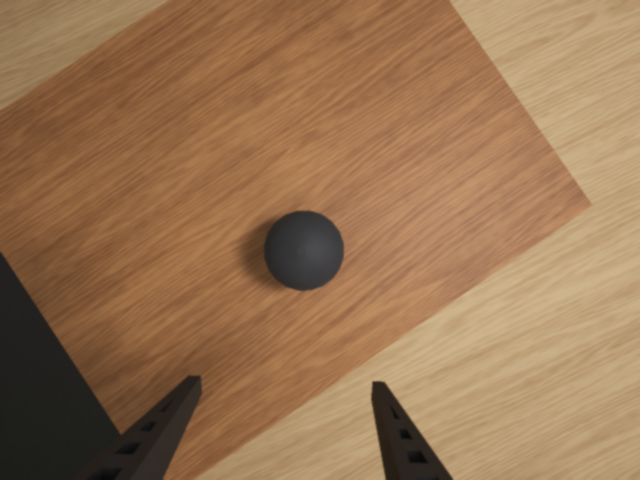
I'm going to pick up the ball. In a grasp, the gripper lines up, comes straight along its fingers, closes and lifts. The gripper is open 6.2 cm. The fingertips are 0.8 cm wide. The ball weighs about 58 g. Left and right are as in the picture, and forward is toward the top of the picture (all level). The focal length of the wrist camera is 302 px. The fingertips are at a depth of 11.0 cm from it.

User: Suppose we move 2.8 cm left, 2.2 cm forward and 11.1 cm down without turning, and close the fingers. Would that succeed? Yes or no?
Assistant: No

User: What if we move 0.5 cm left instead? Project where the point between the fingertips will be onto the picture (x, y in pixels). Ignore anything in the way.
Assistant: [273, 387]

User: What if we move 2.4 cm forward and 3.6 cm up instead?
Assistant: [271, 357]

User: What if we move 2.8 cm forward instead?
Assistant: [286, 310]

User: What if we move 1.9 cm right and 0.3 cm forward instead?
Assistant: [337, 379]

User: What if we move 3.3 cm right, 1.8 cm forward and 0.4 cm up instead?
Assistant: [379, 340]

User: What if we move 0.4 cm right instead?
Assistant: [298, 387]

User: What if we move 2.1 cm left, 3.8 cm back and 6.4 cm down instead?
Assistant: [260, 403]
